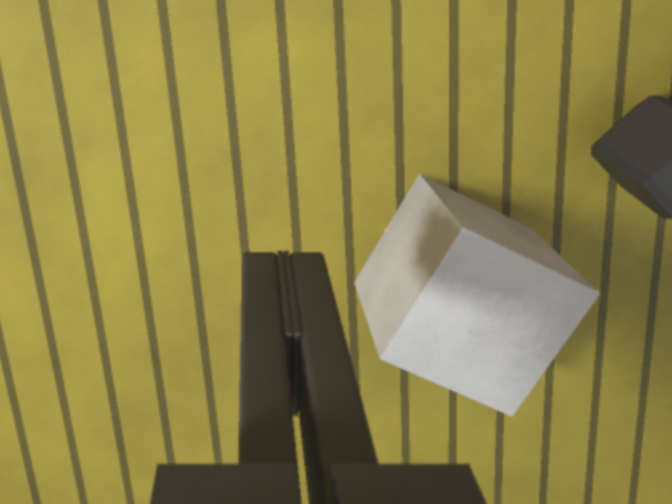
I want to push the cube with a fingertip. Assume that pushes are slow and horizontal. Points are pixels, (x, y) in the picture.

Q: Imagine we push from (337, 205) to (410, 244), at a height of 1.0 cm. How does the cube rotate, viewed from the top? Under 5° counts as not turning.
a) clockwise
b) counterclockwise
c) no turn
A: c
